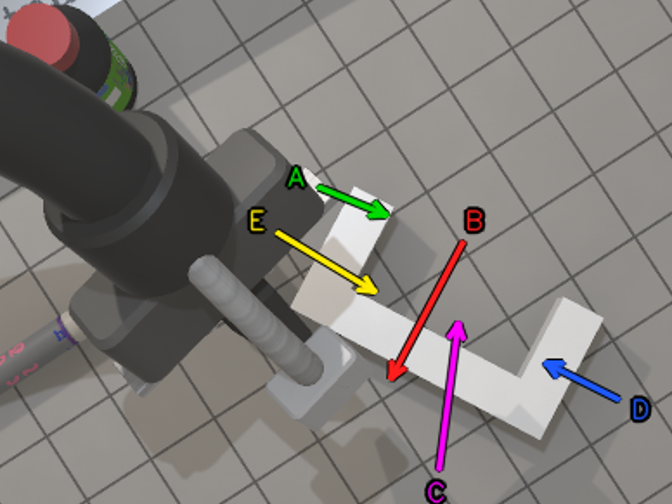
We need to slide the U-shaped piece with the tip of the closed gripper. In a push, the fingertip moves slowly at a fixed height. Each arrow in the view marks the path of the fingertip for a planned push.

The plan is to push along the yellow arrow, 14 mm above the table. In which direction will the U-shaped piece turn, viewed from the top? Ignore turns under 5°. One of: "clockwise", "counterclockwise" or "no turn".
no turn
